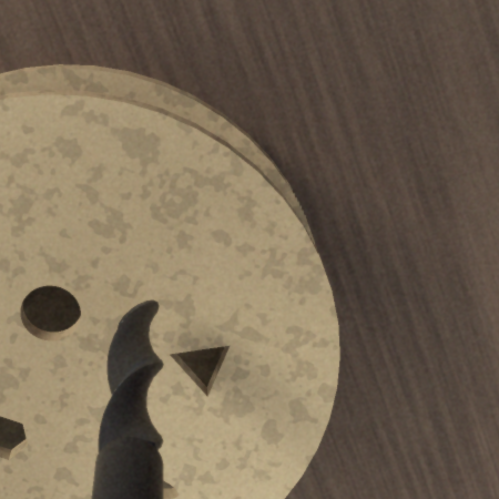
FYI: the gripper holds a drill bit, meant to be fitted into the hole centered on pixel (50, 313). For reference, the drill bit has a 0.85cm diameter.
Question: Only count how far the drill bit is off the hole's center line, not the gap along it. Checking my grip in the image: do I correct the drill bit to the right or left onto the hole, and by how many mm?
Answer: Left, 14.5 mm

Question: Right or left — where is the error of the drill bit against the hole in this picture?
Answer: Right

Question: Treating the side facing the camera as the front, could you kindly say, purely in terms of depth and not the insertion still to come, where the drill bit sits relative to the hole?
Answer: In front of it

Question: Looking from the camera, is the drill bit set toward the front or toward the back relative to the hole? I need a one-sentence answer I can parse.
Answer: It is set toward the front.
